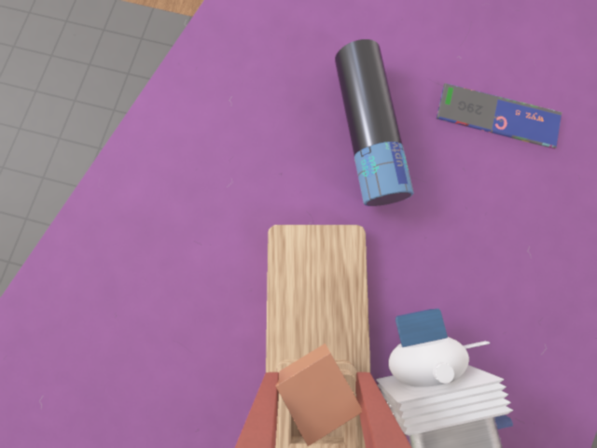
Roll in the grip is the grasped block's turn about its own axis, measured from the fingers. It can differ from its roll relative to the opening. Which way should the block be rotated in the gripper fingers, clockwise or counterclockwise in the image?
Clockwise
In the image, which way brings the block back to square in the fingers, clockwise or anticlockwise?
clockwise
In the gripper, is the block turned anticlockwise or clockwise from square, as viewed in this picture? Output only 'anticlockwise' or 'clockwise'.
anticlockwise
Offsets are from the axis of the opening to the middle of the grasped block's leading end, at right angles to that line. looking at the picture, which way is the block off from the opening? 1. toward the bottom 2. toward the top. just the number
2
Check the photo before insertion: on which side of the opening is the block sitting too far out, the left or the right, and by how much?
The left, 0.9 mm
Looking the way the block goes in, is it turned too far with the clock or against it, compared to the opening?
Against it
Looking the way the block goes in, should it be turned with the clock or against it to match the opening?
With it
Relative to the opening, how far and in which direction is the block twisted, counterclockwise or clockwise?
It's twisted 30° counterclockwise.
